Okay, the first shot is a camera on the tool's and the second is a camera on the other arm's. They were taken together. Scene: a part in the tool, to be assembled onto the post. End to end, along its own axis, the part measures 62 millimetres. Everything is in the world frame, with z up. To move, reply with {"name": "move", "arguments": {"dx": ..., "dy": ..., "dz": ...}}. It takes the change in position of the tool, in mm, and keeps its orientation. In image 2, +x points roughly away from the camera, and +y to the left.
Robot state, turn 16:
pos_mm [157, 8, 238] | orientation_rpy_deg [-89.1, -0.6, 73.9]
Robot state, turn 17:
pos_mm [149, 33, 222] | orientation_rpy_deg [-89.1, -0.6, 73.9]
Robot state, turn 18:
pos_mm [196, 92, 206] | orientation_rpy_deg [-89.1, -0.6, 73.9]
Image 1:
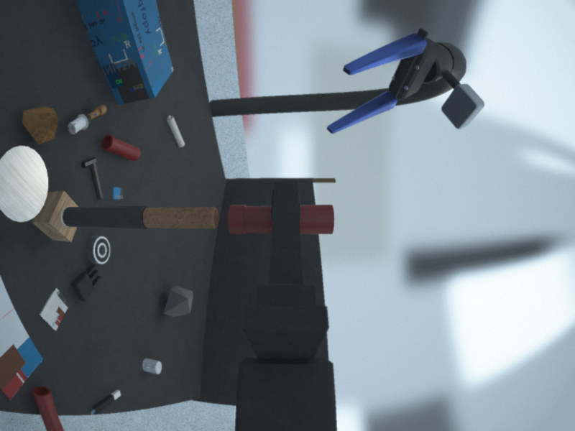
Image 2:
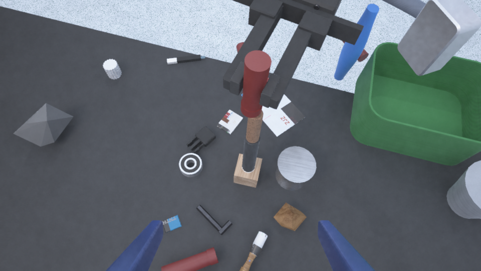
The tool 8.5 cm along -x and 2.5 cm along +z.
{"name": "move", "arguments": {"dx": -85, "dy": 0, "dz": 25}}

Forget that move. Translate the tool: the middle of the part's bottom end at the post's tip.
{"name": "move", "arguments": {"dx": 1, "dy": -5, "dz": -8}}
